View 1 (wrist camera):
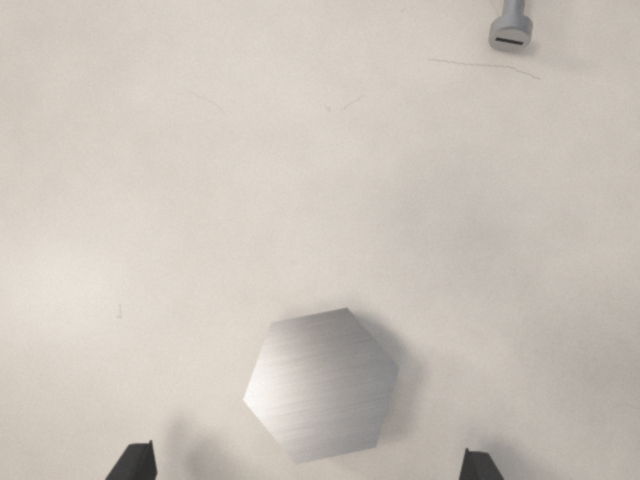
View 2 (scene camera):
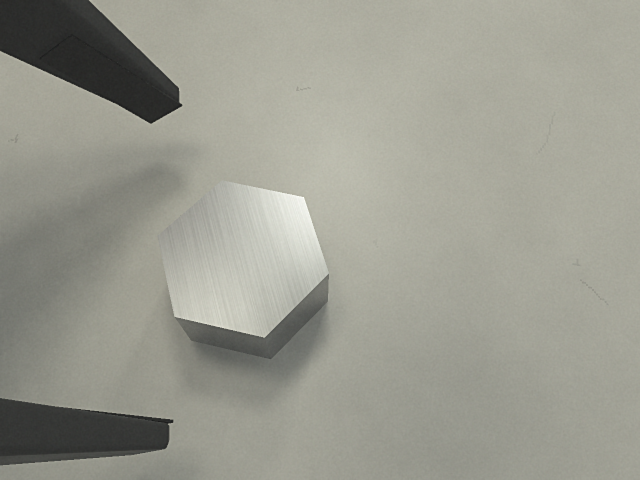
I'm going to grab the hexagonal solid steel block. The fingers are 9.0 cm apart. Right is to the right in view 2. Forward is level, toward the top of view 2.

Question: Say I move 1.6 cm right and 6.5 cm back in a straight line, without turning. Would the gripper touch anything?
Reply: Yes
